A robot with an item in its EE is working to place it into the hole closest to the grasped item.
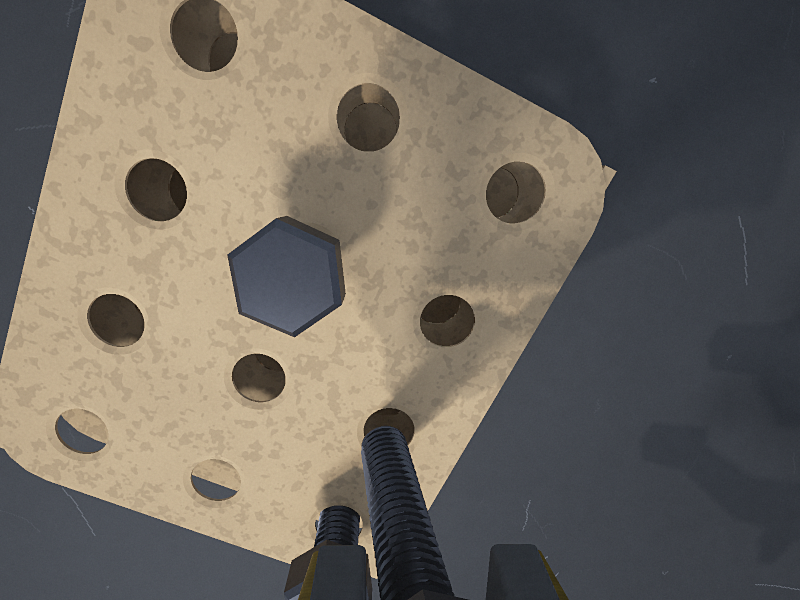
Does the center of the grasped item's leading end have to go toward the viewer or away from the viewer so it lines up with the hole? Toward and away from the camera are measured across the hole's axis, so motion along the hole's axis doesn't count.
toward
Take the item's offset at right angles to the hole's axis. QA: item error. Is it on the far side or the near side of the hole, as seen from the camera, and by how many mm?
Far side, 1.8 mm
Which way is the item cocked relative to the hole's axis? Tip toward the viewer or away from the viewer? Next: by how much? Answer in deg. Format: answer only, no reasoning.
0°
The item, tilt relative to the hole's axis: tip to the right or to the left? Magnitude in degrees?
7° left
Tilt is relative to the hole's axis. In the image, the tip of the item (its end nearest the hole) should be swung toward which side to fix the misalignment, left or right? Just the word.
right
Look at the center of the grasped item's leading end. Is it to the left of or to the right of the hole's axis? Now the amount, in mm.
1.6 mm left
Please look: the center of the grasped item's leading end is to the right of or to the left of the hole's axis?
left
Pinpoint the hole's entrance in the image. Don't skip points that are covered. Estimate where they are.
[389, 432]
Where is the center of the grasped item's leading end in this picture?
[383, 444]
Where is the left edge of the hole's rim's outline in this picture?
[363, 433]
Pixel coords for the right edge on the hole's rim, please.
[414, 431]
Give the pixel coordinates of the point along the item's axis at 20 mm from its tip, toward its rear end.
[396, 504]
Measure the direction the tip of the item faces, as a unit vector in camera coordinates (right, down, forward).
[-0.15, -0.26, 0.96]
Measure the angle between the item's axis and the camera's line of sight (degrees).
36
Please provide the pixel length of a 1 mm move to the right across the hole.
3.8
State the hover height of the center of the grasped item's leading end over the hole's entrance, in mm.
2.5
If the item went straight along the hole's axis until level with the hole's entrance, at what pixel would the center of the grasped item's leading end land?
[383, 438]
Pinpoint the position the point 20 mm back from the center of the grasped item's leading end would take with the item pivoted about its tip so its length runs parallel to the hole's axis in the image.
[383, 504]
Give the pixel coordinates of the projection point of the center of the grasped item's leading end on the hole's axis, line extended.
[389, 438]
